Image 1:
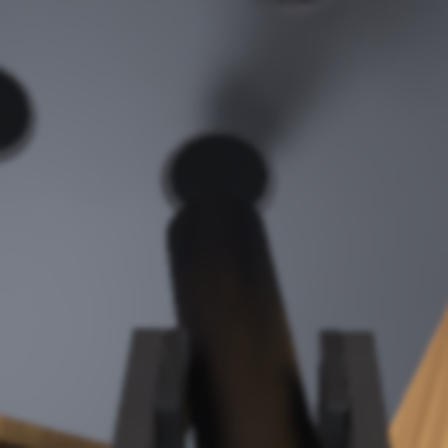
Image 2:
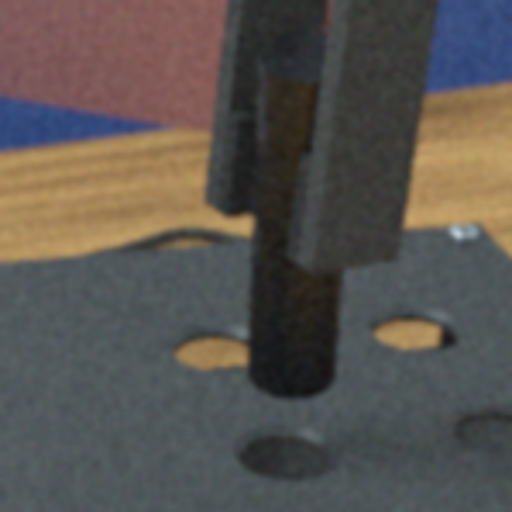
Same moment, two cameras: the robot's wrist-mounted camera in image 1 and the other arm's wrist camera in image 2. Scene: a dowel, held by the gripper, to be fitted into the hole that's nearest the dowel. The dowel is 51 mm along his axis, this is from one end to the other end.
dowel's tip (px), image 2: (291, 371)
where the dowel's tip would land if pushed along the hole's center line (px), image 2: (285, 452)
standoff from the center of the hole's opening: 13 mm
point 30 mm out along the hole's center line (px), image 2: (300, 261)
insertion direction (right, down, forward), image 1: [-0.01, -0.32, 0.95]
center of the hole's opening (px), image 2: (286, 452)
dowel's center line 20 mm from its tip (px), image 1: (236, 346)
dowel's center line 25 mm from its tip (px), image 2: (299, 226)
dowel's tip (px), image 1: (215, 234)
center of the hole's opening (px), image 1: (218, 181)
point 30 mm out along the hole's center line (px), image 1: (210, 311)
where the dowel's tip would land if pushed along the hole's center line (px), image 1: (218, 183)
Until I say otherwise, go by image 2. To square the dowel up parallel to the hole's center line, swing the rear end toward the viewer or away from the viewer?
away
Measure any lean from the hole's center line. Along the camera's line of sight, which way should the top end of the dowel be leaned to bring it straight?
Away from the camera
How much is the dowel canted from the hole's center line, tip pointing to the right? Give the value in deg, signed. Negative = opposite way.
+0.8
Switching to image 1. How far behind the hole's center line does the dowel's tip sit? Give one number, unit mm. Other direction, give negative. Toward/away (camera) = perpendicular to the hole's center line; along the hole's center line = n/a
0
